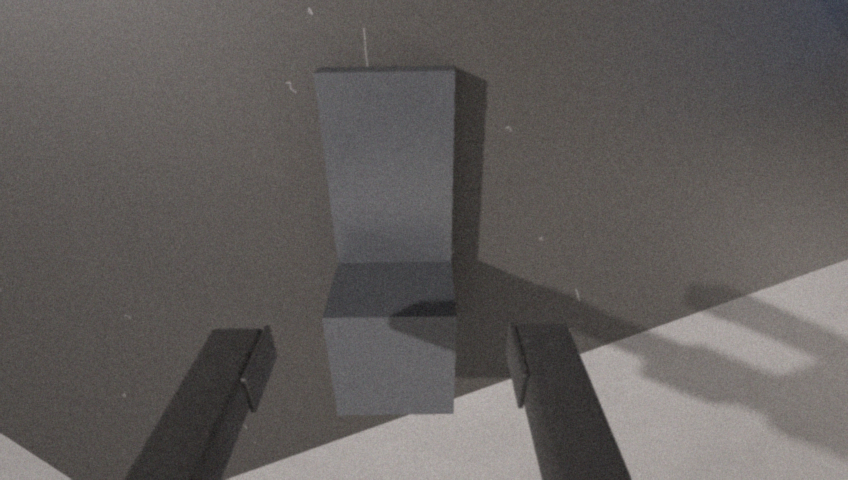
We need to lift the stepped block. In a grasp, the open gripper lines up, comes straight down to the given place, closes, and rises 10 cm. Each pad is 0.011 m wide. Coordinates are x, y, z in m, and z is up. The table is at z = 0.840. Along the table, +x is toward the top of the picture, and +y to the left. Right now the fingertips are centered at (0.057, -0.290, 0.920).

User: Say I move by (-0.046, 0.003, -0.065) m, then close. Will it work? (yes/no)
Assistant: yes

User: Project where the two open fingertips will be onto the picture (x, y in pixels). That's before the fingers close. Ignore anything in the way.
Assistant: (327, 317) and (467, 315)

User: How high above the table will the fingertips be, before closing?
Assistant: 0.015 m
